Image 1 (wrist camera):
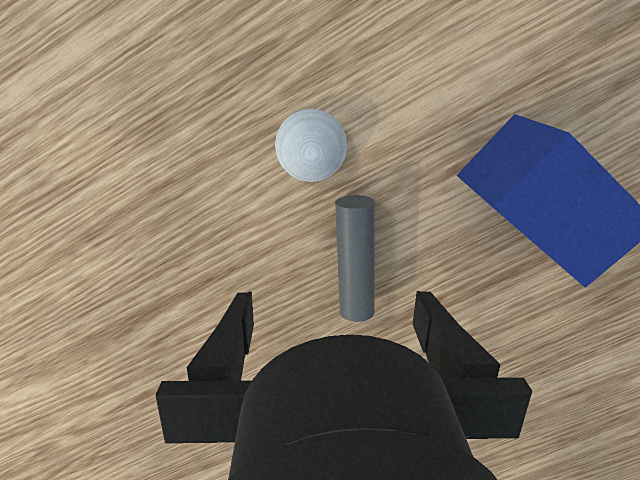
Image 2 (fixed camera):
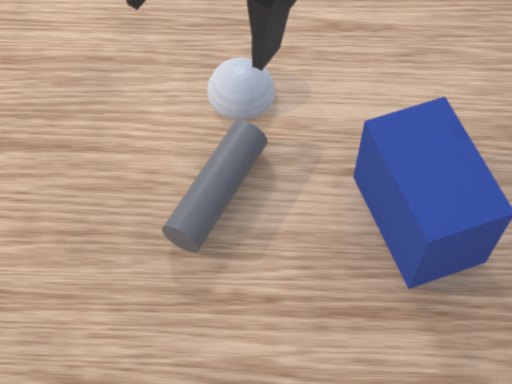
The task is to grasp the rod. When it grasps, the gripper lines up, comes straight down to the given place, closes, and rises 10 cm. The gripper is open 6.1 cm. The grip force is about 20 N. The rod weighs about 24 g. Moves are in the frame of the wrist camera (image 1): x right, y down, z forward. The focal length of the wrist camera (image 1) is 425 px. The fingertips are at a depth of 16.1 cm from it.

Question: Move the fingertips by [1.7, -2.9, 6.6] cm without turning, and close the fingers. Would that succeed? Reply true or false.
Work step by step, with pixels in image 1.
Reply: Open fingertips: [304, 234] and [418, 234]
Their height above the table: 2.6 cm
Way in: clear.
Between the pads: nothing. They close 0.4 cm short of it.
Answer: false
